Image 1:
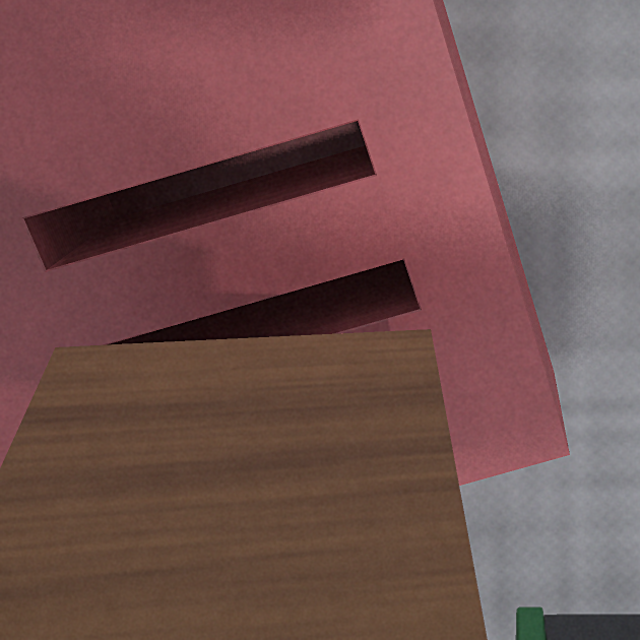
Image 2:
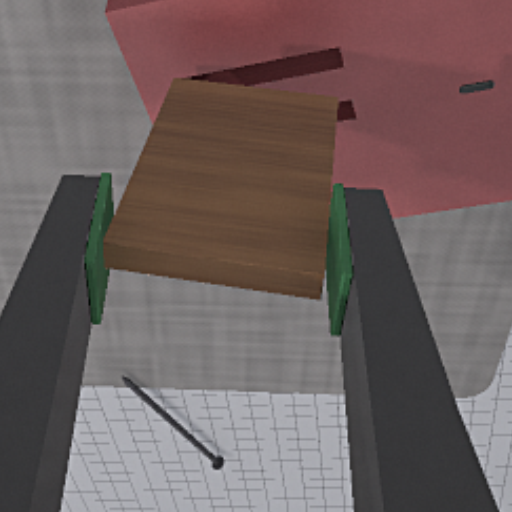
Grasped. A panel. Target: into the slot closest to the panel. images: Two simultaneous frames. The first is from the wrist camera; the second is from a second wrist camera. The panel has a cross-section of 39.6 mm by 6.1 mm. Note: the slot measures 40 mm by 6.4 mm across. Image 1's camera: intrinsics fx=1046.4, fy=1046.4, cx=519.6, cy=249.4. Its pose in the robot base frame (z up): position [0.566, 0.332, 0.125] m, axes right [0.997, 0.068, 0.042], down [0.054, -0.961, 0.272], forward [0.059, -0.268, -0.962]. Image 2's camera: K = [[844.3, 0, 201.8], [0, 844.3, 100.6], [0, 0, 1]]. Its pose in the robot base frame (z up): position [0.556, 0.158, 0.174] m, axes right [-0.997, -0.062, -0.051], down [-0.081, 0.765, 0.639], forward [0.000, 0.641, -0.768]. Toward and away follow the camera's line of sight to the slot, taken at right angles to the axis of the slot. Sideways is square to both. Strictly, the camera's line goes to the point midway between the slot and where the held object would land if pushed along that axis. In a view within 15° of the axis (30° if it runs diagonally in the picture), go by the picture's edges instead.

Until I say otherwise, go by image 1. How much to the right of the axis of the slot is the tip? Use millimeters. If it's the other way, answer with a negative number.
2
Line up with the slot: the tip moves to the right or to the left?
Left
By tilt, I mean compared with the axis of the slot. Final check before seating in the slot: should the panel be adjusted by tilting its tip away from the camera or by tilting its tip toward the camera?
It should be adjusted by tilting its tip 4° away from the camera.
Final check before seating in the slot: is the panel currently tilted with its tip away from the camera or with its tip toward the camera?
It is tilted with its tip 4° toward the camera.
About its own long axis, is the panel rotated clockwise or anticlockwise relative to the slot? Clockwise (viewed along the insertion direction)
Clockwise
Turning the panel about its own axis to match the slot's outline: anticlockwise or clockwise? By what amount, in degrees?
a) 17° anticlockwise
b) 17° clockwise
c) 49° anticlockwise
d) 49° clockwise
a
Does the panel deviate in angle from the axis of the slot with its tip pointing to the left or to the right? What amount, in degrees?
Left, 11°
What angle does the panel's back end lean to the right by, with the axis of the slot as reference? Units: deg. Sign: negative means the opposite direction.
11
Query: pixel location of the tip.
(250, 361)
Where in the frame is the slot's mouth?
(250, 331)
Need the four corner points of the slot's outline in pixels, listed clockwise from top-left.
(81, 352), (403, 259), (419, 309), (101, 400)
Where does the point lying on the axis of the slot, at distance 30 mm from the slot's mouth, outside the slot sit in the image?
(183, 444)
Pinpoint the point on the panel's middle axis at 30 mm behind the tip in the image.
(227, 544)
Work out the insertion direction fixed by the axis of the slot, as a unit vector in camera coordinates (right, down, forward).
[-0.04, -0.27, 0.96]
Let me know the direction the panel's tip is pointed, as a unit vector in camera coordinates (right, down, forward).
[-0.17, -0.42, 0.89]
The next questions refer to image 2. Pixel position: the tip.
(254, 97)
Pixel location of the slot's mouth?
(262, 73)
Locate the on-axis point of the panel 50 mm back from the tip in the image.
(221, 226)
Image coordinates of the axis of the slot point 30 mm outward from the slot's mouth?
(262, 156)
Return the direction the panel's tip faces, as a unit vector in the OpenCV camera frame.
[0.18, -0.49, 0.85]
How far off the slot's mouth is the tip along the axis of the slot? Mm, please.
10 mm
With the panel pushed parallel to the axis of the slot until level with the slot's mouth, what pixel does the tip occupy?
(254, 73)
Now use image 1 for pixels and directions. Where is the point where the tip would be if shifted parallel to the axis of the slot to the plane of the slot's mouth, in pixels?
(267, 330)
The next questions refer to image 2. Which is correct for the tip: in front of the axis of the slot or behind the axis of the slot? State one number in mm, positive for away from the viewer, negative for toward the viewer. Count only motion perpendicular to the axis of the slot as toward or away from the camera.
0
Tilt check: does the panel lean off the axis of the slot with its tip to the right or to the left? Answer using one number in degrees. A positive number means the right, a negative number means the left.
7
